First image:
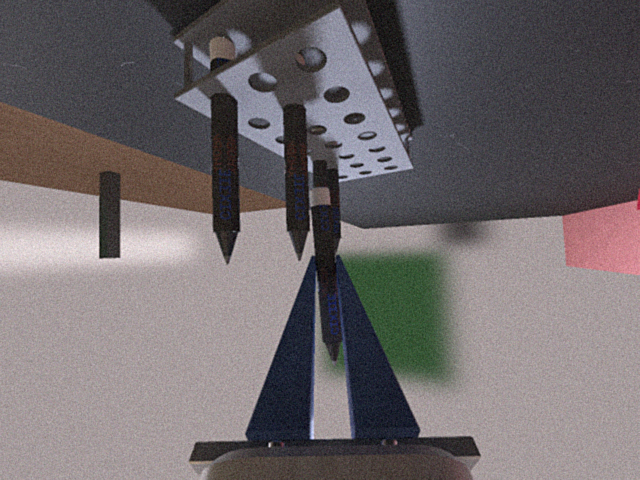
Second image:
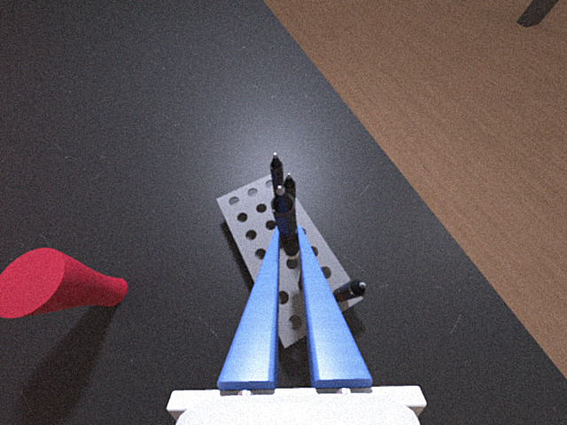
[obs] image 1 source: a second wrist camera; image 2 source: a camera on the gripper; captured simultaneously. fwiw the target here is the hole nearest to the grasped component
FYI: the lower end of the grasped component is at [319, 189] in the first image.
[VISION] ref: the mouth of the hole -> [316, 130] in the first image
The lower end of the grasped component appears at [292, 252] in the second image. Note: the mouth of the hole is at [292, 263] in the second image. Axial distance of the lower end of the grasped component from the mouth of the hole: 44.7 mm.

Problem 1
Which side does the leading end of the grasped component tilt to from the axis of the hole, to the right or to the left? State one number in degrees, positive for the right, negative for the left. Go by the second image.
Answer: 3
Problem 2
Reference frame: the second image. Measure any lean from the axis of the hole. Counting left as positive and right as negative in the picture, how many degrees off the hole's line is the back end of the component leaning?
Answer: 3°
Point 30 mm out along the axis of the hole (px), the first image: [318, 169]
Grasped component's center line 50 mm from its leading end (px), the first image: [325, 255]
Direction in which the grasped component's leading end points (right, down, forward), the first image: [-0.09, -1.00, 0.04]
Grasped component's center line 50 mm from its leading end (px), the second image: [289, 237]
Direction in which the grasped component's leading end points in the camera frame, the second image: [0.09, 0.44, 0.90]
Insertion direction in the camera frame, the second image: [0.03, 0.44, 0.90]
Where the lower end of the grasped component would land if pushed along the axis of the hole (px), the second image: [292, 262]
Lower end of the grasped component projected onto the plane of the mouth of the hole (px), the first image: [316, 131]
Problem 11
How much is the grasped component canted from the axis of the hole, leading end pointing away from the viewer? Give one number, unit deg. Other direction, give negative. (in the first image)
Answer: 0
